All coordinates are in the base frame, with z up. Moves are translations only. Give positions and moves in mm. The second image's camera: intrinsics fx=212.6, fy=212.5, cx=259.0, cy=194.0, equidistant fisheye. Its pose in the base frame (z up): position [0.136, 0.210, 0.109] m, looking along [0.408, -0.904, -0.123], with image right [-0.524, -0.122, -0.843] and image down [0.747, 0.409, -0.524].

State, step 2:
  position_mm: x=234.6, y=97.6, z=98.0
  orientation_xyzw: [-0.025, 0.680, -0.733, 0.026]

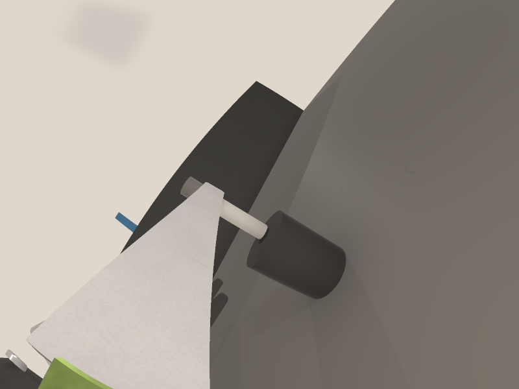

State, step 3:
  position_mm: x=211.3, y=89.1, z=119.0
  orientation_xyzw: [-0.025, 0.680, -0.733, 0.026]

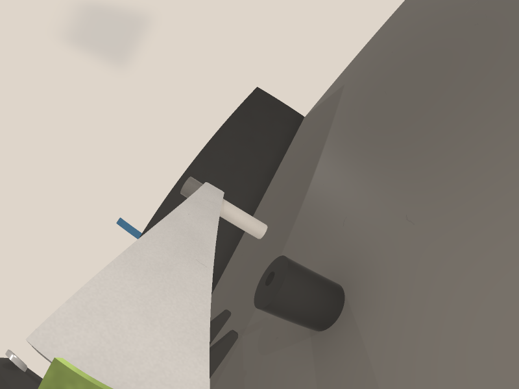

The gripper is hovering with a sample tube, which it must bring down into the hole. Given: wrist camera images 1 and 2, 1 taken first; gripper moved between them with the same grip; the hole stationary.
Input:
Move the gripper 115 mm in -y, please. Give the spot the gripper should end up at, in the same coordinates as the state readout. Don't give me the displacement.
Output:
x=211.3, y=-25.9, z=119.0

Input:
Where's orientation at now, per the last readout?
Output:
[-0.025, 0.680, -0.733, 0.026]
